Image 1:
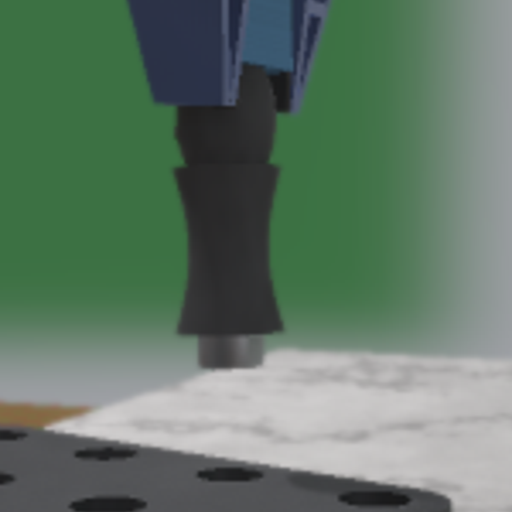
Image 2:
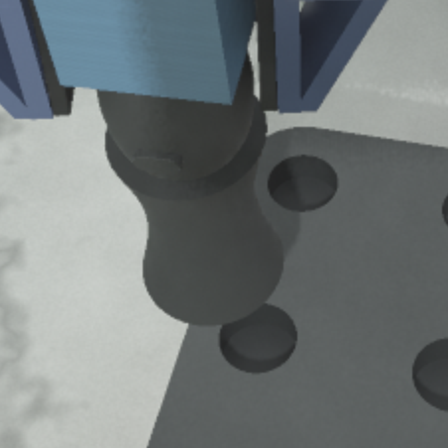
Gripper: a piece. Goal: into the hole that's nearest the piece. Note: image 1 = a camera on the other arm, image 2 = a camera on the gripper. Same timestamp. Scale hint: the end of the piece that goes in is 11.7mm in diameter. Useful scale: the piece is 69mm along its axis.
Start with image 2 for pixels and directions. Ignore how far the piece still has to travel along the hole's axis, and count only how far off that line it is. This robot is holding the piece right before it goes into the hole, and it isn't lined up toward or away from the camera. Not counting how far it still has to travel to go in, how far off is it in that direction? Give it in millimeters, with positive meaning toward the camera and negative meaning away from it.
+1 mm

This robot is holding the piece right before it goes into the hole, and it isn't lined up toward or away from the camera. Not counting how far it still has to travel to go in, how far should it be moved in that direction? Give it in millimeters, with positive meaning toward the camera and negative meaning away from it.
-1 mm
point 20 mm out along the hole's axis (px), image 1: (231, 359)

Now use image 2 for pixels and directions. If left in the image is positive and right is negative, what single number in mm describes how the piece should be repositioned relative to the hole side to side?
-5 mm

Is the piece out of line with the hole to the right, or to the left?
left
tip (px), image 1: (231, 366)
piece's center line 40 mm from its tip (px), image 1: (226, 141)
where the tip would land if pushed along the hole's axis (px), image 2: (228, 351)

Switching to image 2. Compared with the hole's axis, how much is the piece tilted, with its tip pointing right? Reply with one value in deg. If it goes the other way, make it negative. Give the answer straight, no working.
+1

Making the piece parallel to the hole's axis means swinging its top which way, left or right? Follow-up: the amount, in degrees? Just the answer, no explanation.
right, 1°
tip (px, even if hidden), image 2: (217, 283)

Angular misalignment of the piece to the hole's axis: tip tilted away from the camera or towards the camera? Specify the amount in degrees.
away, 3°

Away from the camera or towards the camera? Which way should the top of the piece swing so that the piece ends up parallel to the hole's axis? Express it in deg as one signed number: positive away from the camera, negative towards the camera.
+3
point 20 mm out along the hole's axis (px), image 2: (248, 262)
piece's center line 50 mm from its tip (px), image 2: (169, 51)
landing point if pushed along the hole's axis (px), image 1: (229, 469)
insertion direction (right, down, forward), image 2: [0.04, 0.72, 0.70]
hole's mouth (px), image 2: (257, 337)
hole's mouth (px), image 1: (230, 474)
